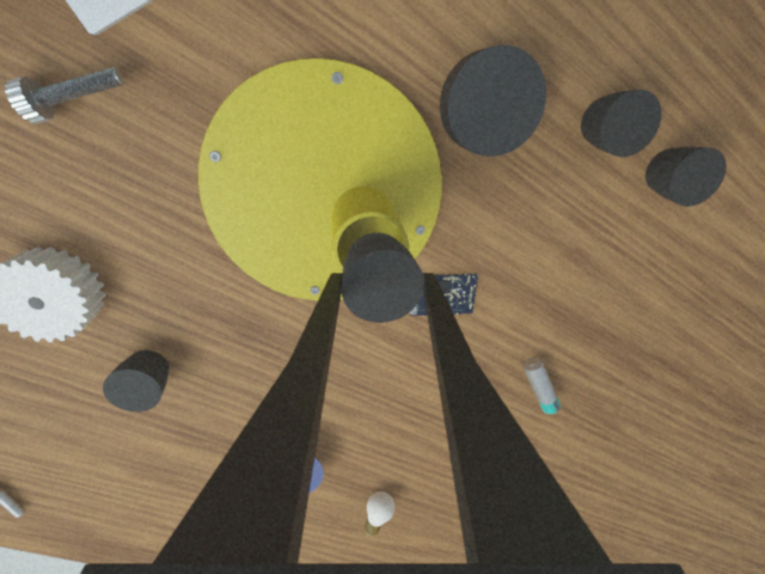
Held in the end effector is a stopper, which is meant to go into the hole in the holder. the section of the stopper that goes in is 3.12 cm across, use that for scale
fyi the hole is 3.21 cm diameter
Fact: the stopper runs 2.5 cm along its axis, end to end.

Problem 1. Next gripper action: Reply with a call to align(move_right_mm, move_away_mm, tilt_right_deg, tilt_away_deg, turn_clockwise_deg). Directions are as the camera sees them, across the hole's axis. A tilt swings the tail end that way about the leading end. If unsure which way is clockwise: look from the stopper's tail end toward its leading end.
align(-0.9, -0.5, 1, -4, 0)
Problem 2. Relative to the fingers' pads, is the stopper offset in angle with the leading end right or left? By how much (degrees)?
left, 7°
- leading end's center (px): (376, 259)
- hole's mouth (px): (371, 249)
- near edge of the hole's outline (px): (362, 217)
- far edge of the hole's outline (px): (379, 279)
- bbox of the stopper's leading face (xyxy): [347, 232, 404, 284]
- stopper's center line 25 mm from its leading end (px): (383, 287)
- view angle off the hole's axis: 22°
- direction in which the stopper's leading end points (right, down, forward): [-0.13, -0.50, 0.85]
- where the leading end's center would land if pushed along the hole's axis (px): (373, 250)
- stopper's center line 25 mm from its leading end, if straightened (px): (382, 283)
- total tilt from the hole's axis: 4°
